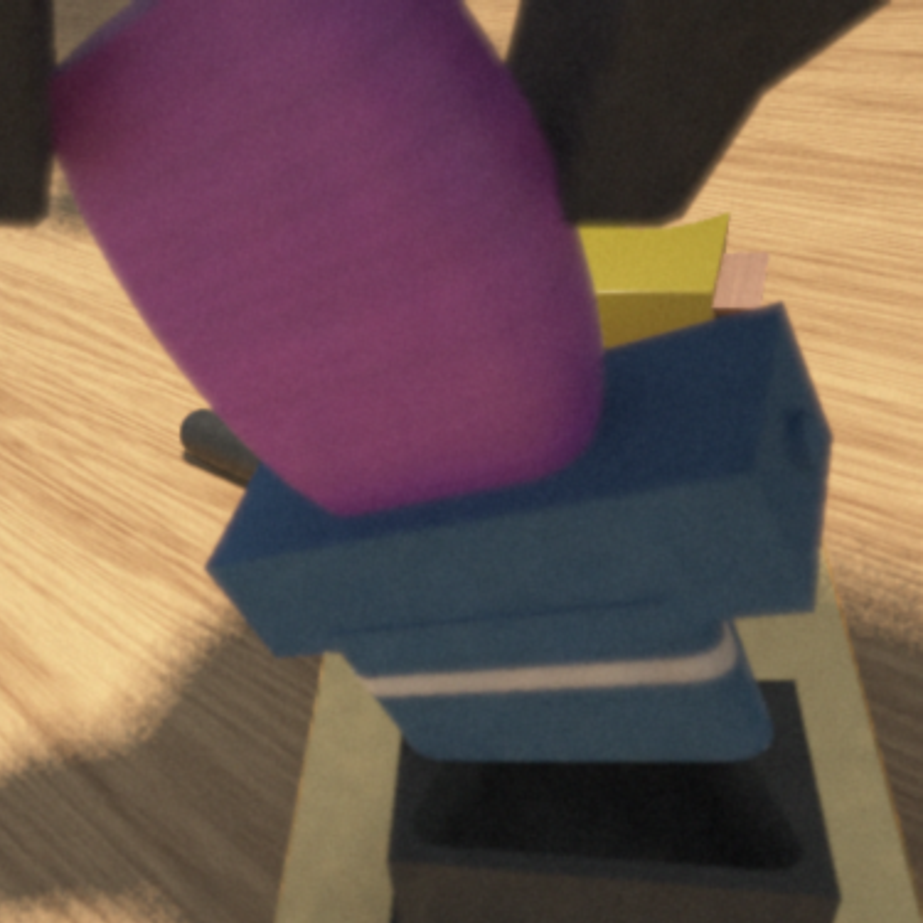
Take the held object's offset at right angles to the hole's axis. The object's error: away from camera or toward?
Away from the camera.
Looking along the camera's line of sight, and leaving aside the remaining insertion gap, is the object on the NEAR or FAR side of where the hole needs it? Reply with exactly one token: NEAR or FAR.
FAR
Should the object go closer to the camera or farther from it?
Closer
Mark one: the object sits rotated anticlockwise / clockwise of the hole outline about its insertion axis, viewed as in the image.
clockwise
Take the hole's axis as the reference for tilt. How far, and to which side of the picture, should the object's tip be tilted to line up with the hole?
21° to the left
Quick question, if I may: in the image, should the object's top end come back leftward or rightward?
It should come back 21° rightward.
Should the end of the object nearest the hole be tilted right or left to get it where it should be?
left
